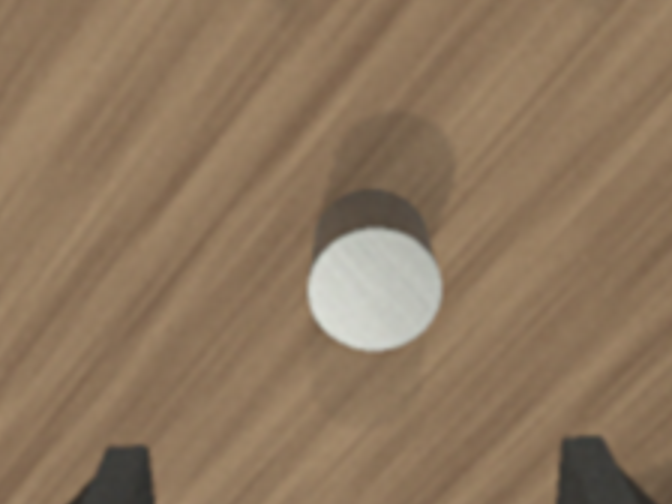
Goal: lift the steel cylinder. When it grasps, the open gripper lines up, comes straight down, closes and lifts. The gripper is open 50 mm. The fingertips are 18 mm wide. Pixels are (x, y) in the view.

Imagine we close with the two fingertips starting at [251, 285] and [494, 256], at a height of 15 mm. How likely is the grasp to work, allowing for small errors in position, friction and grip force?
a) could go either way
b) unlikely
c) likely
c
